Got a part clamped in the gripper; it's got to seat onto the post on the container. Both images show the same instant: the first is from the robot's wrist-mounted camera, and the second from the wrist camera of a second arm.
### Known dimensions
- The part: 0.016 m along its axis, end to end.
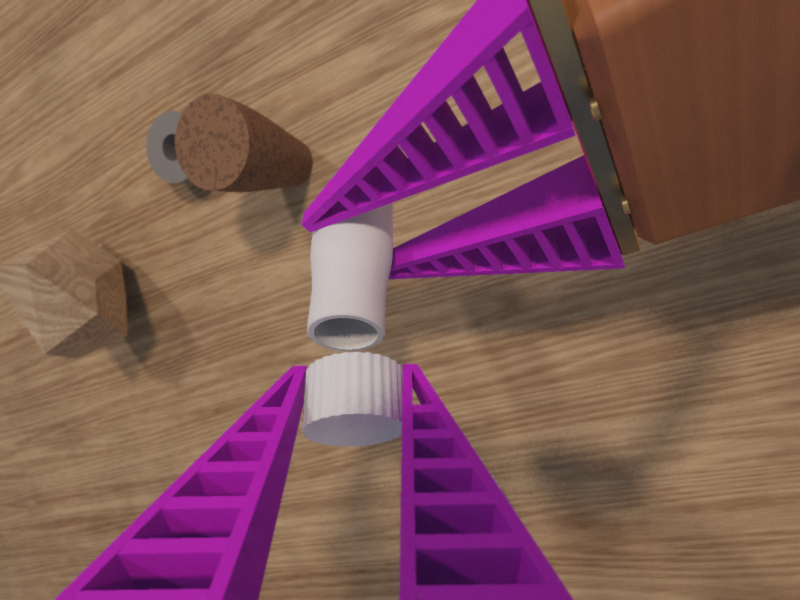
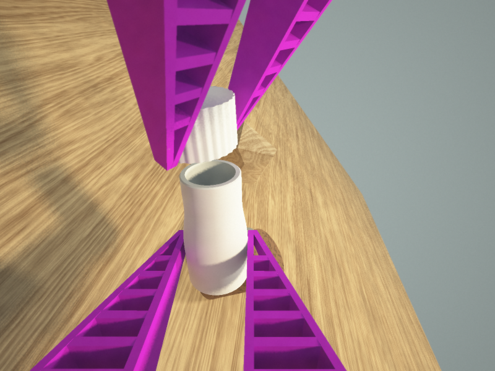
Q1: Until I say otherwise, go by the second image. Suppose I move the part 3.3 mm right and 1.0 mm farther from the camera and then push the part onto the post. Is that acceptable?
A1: Not yet. Tilt the part's tail end 2 degrees right, pivoting on its leading end. Then make that move, and slide it straight on.
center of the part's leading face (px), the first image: (354, 373)
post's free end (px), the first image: (346, 334)
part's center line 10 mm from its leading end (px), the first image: (354, 408)
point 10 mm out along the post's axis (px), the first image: (343, 366)
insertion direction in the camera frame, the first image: [-0.01, -0.83, 0.56]
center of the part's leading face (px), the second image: (198, 144)
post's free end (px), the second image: (210, 172)
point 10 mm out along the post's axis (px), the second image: (208, 147)
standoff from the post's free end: 11.6 mm
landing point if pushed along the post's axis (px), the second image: (201, 174)
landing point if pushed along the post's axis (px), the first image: (357, 337)
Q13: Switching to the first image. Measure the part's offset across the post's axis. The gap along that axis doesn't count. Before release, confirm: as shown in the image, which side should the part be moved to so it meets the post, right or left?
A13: Left
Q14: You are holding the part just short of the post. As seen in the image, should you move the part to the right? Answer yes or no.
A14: No
